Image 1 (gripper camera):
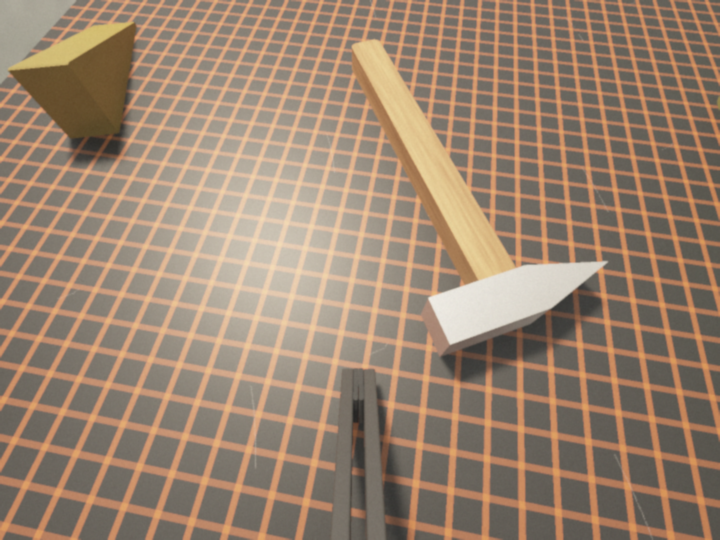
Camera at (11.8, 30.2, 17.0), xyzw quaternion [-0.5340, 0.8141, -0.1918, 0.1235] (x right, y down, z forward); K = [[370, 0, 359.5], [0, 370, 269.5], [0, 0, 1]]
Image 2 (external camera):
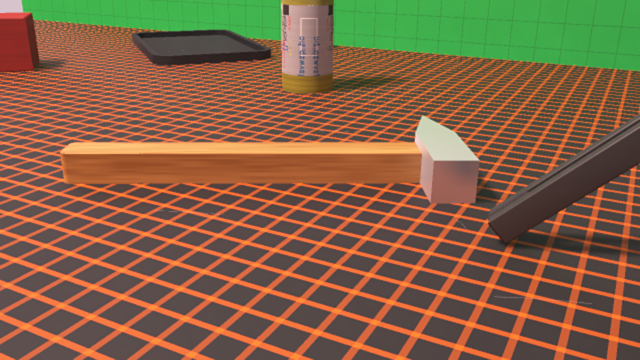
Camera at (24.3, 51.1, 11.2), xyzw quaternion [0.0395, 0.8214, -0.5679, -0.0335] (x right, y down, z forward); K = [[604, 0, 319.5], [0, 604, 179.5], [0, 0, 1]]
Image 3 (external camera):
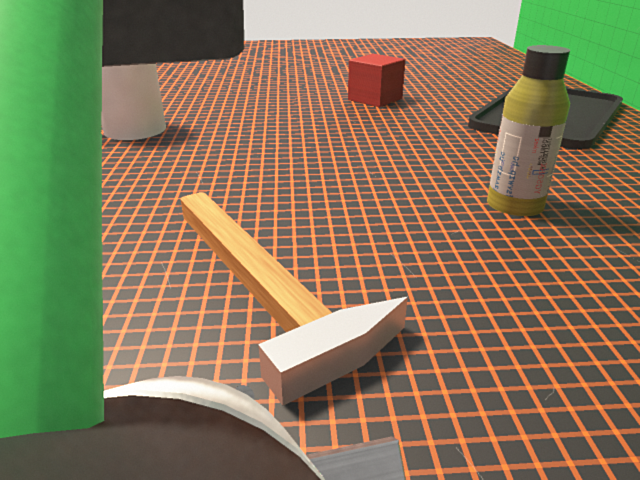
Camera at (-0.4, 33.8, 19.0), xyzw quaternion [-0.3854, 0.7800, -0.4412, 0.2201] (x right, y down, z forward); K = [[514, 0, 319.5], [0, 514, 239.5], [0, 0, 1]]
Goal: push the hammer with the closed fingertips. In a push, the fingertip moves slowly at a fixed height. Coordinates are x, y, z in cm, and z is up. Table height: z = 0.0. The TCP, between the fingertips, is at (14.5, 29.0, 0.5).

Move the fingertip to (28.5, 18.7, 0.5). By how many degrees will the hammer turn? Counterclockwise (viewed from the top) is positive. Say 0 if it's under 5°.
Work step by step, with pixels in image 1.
The push goes from (358, 379) to (419, 104).
In image 1, it goes mostly up.
The center of mass is at (488, 280). Projected to the push's height, it's at (485, 284).
The push's line passes left of the center of mass.
Pushing up, left of the center of mass, turns it clockwise.
Answer: -14
